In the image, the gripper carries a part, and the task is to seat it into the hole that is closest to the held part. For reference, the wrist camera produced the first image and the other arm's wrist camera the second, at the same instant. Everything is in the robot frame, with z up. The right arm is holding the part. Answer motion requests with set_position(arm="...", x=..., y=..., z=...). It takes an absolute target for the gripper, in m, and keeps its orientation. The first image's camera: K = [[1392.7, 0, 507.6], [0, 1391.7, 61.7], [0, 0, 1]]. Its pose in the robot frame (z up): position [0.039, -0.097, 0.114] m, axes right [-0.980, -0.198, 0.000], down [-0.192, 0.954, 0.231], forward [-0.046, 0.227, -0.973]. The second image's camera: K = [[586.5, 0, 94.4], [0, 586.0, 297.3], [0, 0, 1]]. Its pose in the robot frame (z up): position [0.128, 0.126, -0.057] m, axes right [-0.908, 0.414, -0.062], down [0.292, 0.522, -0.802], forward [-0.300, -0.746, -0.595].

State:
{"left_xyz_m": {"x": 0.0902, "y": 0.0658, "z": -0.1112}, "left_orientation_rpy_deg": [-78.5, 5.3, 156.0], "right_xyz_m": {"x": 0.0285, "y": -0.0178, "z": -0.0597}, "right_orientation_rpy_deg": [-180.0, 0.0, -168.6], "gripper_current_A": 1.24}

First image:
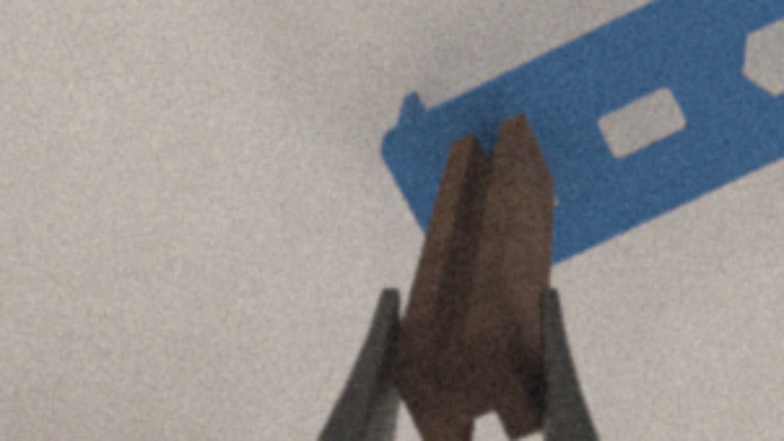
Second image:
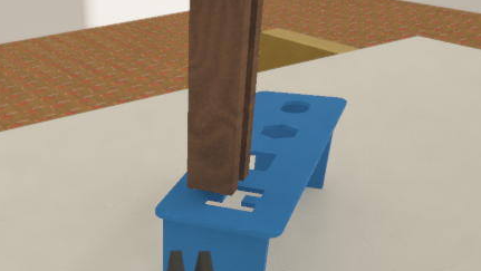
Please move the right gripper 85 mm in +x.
set_position(arm="right", x=0.1135, y=-0.0178, z=-0.0597)

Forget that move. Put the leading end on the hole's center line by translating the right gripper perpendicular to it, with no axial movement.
set_position(arm="right", x=0.0266, y=-0.0113, z=-0.0597)
